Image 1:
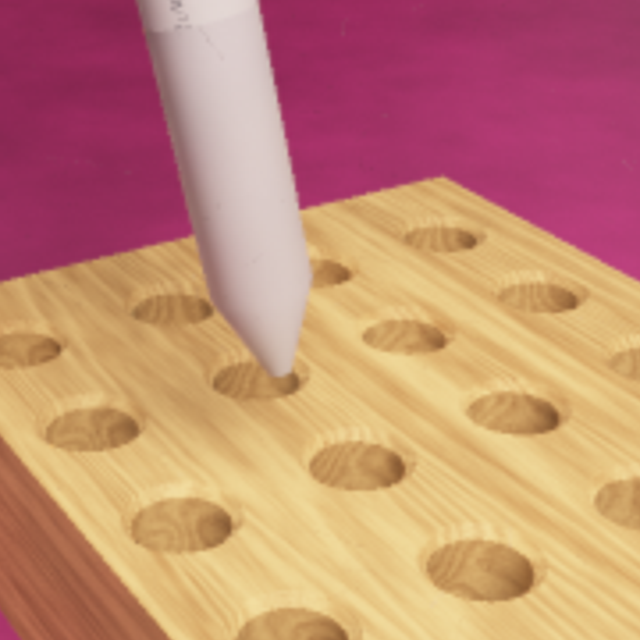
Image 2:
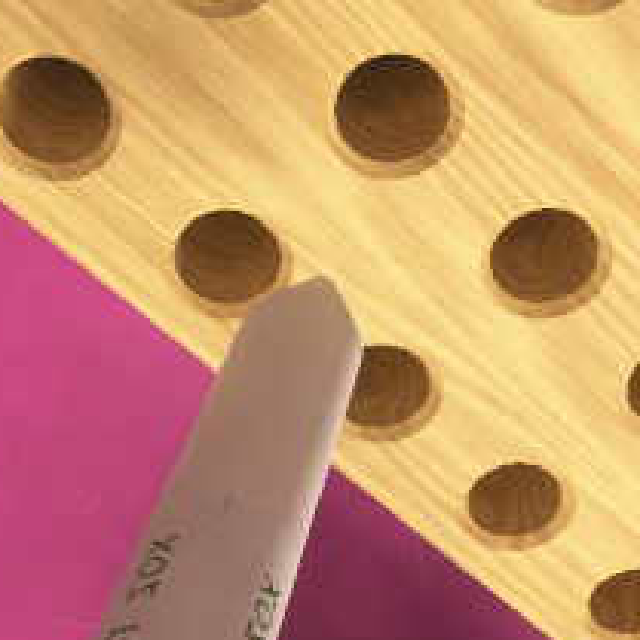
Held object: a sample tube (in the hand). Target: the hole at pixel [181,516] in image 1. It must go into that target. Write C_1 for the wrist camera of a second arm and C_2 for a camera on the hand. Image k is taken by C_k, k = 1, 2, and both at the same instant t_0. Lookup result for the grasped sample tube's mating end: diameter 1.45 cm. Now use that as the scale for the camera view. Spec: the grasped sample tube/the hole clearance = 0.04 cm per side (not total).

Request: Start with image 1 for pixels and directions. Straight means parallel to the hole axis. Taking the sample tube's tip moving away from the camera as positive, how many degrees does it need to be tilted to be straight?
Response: 4.1°

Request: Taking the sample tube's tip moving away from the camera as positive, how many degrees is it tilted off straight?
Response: -4.1°

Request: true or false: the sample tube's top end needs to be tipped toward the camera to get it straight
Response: true

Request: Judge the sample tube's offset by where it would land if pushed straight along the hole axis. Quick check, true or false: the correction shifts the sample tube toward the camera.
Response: True

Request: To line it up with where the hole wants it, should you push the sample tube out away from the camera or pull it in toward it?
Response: Pull in

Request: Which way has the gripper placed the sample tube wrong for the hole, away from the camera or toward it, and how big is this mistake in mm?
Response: Away from the camera, 5.0 mm.

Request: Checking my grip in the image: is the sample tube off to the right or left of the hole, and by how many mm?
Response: Right, 14.8 mm

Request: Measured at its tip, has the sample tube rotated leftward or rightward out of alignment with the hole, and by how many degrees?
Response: Rightward, 11.7°

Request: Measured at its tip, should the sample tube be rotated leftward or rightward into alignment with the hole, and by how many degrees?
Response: Leftward, 11.7°

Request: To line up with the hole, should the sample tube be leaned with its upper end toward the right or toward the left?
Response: Its upper end should be leaned toward the right.
